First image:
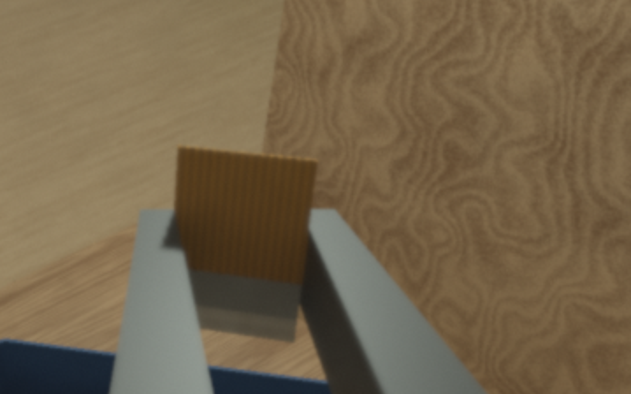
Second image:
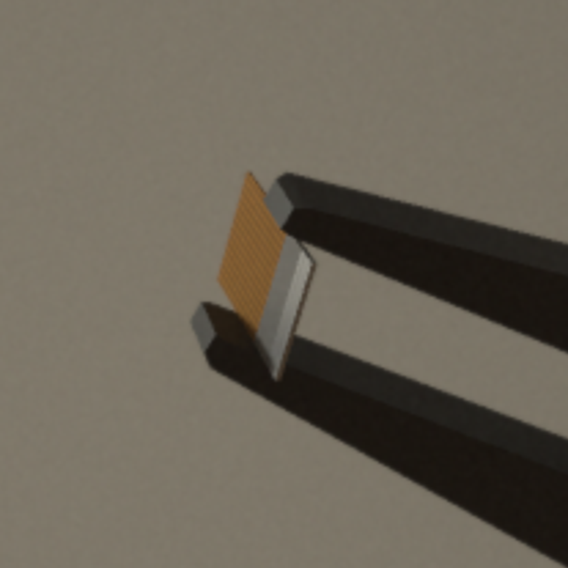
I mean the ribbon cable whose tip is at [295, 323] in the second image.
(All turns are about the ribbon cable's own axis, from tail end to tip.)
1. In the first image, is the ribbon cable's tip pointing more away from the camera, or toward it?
away

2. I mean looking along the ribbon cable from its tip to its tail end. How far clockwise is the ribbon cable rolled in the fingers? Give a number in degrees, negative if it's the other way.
-16

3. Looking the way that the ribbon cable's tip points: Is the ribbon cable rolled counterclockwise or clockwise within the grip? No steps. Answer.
clockwise
